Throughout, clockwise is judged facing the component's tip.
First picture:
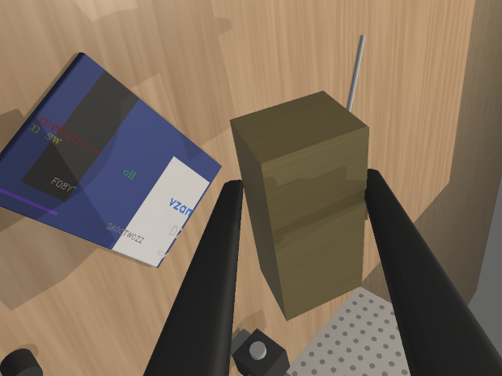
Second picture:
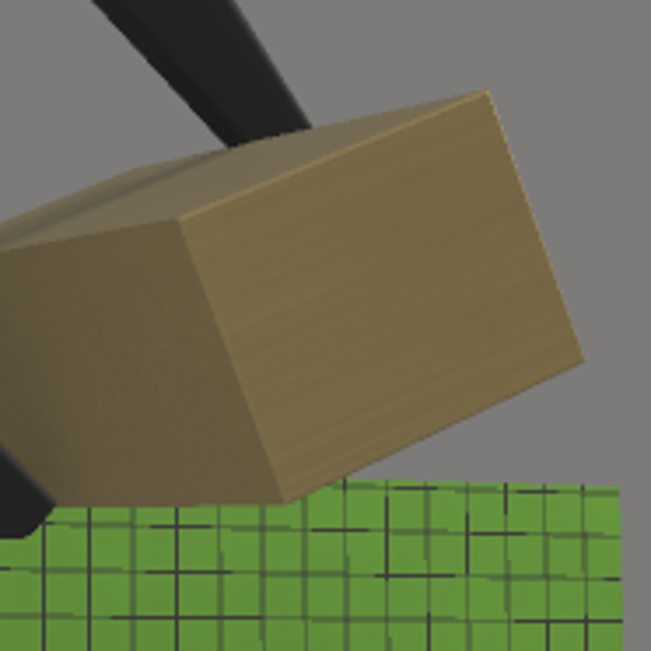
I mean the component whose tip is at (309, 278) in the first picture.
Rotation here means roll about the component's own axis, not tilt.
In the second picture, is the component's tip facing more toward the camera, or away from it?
Toward
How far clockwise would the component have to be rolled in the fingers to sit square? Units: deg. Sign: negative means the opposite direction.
-23
